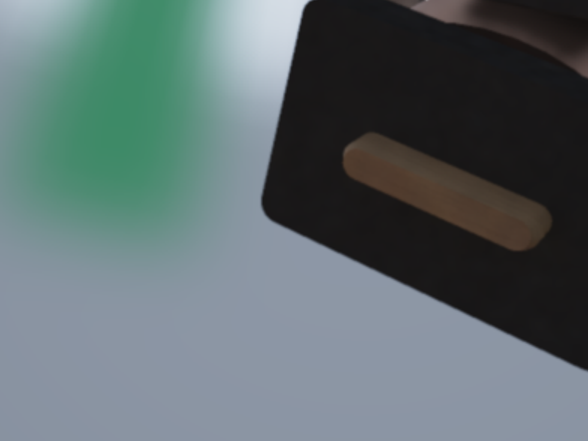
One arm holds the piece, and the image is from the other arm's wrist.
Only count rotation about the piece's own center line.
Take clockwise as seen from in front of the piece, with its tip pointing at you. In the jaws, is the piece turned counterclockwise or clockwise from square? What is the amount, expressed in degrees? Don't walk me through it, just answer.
clockwise, 9 deg
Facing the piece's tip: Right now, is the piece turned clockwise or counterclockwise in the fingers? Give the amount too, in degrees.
clockwise, 9 deg
